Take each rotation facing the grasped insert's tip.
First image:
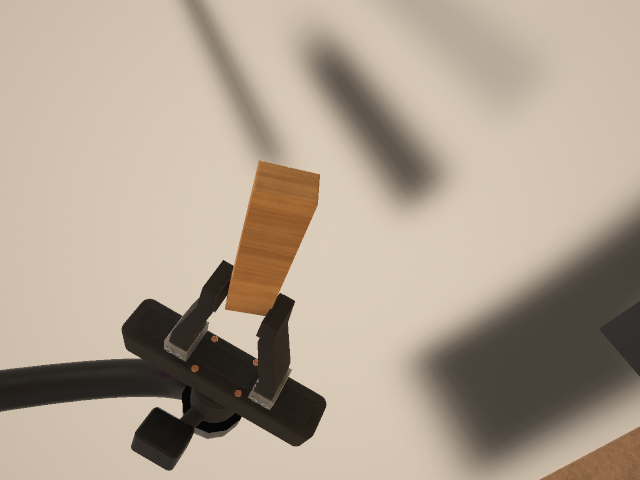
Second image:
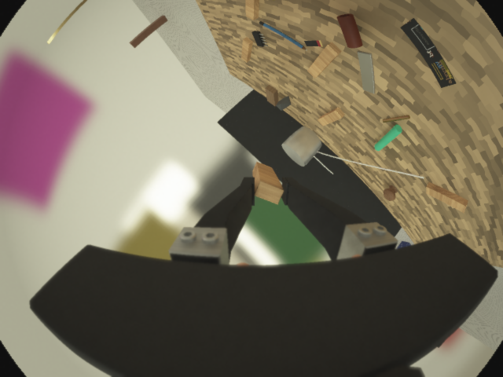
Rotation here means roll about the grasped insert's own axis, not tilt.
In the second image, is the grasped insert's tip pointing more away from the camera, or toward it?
away
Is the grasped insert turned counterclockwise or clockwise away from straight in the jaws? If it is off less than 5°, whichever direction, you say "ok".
counterclockwise
